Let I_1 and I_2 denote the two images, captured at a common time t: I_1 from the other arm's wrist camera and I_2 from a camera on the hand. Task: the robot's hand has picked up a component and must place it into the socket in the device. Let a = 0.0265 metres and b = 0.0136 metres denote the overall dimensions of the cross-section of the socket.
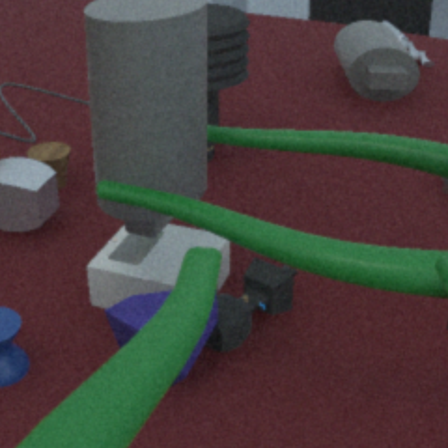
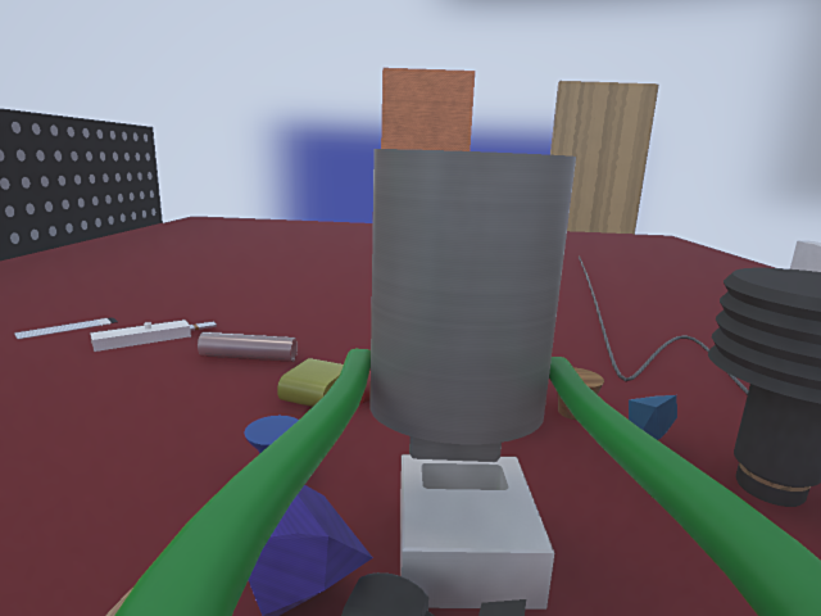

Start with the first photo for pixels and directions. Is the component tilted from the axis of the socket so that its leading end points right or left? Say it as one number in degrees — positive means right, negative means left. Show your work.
Leading end at (154, 219)
50 mm back along its center line: (149, 92)
If it were straight, that would be at (149, 92)
The difference has a component of 0.0 px right
At about 2.93 px/mm, that's 0.0 / 2.93 = 0.0 mm
Its back end leans asin(0.0 / 50) = 0° that way
Answer: 0

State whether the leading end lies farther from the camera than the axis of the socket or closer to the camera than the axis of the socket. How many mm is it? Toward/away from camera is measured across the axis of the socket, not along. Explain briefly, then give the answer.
The first photo: leading end at (154, 219), socket at (136, 244)
The second photo: leading end at (453, 448), socket at (463, 476)
Let g be the gap along the axis, d the offset away from the first photo's camera, and s the offset to the right in the first photo
s ≈ 7.2 mm
In the first photo it looks 8.8 mm out along the axis: 0.85 g + 0.53 d - 0.01 s = 8.8
In the second photo it looks -3.5 mm across the axis (right is positive): 0.81 d + 0.58 s = -3.5
Solving: g = 16.3 mm, d = -9.5 mm
Answer: 9.5 mm closer

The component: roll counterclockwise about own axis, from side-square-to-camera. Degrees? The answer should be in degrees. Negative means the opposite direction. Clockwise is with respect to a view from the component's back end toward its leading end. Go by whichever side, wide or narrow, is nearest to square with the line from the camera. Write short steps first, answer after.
Across its leading end, its midline runs from (140, 216) to (168, 223)
Square to the camera, that would run from (138, 220) to (170, 219)
So it's rolled about 28° clockwise
Answer: -28
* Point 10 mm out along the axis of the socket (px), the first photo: (135, 222)
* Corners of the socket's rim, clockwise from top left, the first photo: (135, 225), (166, 231), (138, 265), (106, 258)
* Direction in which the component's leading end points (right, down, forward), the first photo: [-0.03, 0.89, 0.46]
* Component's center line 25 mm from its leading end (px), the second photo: (458, 368)
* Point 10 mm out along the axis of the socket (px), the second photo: (465, 448)
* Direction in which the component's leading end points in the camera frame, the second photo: [-0.04, 0.96, 0.28]
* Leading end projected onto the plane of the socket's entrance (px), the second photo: (450, 497)
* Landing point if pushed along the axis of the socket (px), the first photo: (156, 257)

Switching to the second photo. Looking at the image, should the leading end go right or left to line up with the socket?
Right

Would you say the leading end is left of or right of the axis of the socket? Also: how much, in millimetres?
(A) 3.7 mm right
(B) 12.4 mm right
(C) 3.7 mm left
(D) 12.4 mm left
C
